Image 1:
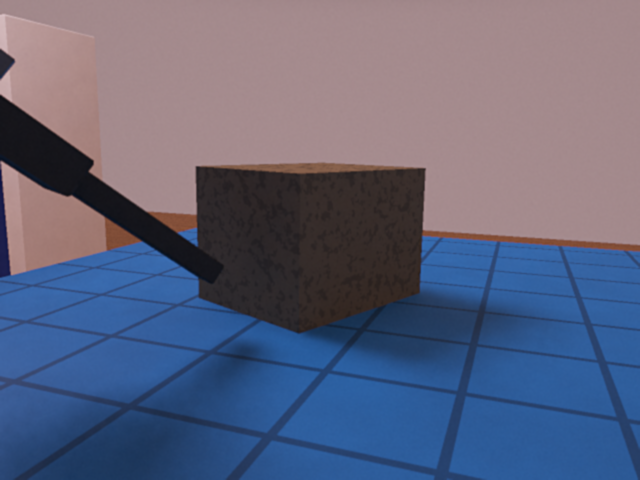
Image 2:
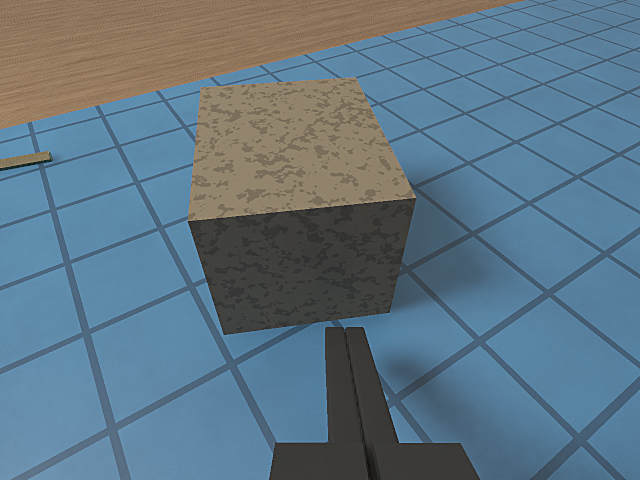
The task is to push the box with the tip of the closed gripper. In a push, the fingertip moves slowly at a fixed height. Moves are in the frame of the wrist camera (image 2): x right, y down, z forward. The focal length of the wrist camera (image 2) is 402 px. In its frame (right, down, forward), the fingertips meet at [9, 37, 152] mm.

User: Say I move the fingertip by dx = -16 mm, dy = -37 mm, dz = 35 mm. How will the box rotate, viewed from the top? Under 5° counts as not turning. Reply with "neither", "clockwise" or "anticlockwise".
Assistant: neither

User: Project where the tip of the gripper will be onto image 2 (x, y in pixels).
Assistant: [305, 241]

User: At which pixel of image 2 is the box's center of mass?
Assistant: [293, 198]

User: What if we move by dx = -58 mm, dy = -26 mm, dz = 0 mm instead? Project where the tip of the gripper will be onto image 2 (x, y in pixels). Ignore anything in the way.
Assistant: [189, 270]

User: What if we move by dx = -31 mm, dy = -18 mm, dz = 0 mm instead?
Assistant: [261, 290]

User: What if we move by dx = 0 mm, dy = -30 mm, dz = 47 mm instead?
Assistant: [338, 255]

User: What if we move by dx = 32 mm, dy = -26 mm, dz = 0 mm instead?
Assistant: [428, 270]
